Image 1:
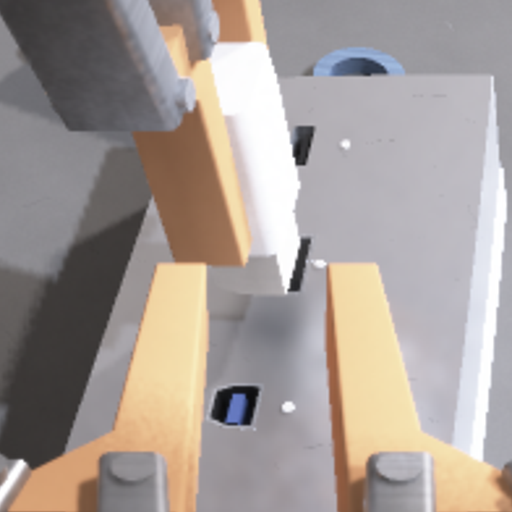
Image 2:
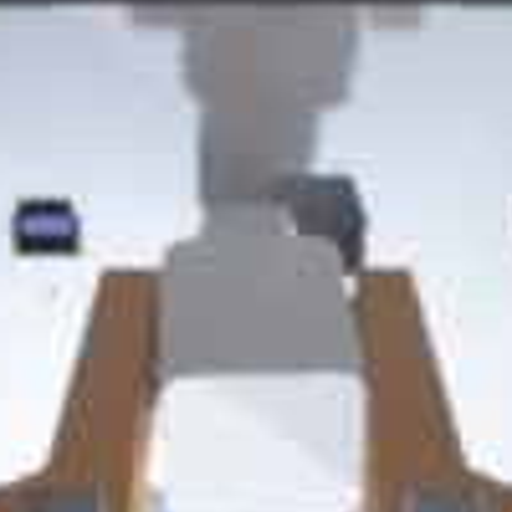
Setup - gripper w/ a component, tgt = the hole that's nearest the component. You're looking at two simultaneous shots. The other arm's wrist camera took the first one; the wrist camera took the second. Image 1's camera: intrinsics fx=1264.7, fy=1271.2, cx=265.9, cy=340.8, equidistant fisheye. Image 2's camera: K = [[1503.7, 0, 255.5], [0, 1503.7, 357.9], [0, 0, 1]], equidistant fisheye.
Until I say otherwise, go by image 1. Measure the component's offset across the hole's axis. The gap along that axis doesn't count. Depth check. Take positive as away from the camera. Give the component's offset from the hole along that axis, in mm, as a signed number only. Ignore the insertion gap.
-8
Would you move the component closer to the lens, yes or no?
No
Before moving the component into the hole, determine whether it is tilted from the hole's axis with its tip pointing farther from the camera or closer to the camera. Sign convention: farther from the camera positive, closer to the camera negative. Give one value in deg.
-2
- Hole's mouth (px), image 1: [270, 263]
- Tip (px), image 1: [257, 268]
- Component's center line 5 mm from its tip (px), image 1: [252, 249]
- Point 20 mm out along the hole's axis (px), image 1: [250, 190]
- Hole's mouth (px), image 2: [312, 226]
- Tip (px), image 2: [245, 256]
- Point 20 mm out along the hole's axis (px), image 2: [318, 297]
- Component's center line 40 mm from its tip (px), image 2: [261, 428]
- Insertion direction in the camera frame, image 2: [0.00, -0.50, 0.87]
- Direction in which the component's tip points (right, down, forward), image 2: [-0.04, -0.49, 0.87]
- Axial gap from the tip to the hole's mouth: 8 mm
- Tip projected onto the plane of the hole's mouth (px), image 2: [246, 230]
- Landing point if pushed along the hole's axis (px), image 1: [264, 296]
